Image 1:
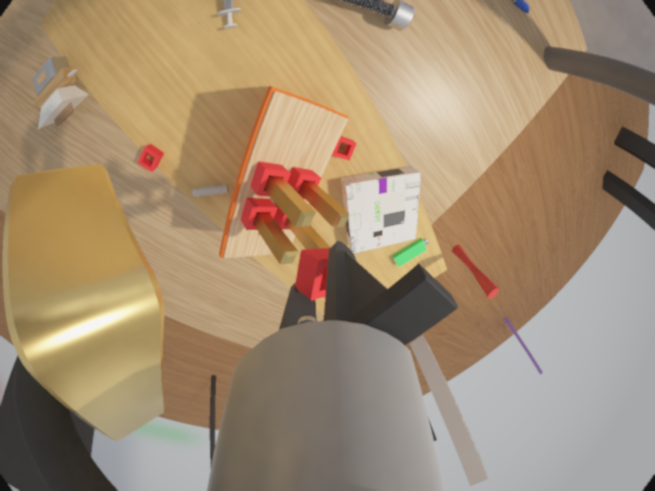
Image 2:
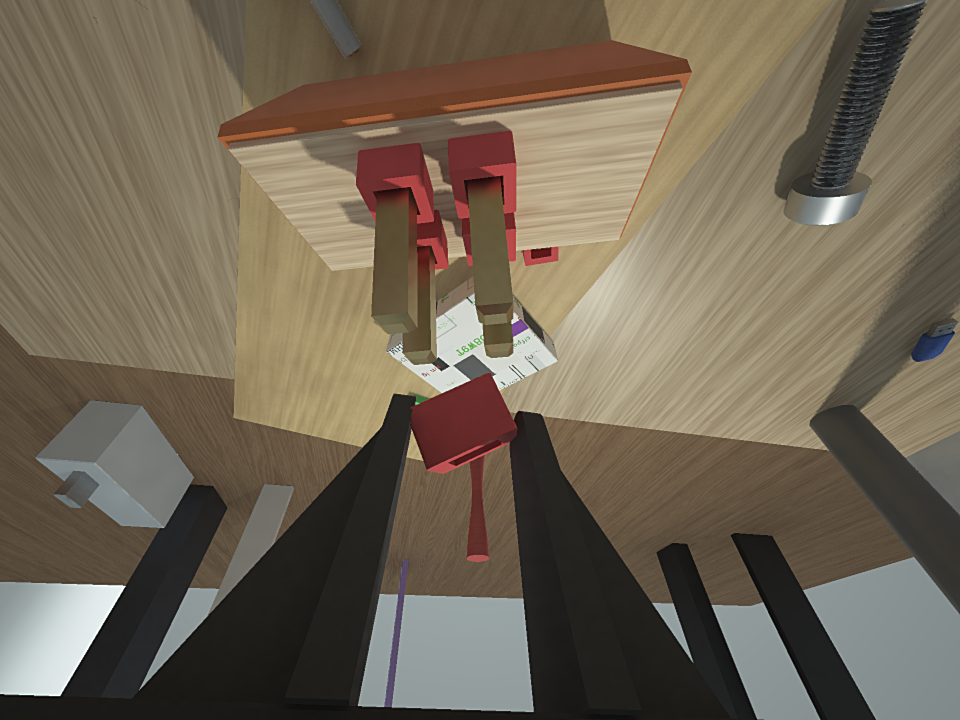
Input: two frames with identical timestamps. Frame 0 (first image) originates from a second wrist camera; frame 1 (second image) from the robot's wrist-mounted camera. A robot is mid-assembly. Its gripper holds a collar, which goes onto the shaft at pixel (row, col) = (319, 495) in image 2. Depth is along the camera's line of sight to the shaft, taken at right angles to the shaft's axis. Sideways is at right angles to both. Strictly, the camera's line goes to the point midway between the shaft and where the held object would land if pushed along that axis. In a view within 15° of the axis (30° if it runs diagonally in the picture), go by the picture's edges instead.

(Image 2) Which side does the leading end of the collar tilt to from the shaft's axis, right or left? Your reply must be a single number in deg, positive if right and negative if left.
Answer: -20
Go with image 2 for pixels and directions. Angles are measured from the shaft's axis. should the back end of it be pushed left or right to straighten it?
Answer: left
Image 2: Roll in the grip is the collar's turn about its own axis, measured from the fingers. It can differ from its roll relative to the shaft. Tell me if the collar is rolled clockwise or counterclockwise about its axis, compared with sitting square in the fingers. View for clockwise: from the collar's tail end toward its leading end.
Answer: counterclockwise
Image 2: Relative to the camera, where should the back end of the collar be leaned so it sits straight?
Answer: Away from the camera
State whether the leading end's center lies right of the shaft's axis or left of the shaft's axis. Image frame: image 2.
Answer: left
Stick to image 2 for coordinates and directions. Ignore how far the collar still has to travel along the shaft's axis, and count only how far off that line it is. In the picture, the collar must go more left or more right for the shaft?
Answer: More right
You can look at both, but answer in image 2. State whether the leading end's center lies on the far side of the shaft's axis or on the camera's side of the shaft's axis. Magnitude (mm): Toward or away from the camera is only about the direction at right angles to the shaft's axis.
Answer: 6 mm to the camera's side
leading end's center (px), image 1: (313, 267)
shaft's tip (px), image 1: (307, 221)
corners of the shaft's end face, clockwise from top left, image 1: (305, 216), (313, 216), (309, 225), (301, 225)
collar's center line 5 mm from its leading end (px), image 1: (319, 271)
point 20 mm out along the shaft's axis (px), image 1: (328, 244)
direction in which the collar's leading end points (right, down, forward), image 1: [-0.66, -0.32, 0.68]
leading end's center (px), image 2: (454, 401)
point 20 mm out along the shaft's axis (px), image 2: (501, 390)
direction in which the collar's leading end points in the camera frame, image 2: [-0.40, -0.85, 0.34]
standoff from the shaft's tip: 23 mm
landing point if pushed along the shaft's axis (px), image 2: (450, 311)
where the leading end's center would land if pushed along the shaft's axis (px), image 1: (290, 238)
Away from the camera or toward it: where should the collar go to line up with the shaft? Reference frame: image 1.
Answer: Toward it
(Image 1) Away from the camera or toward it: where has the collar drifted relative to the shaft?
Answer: Away from it
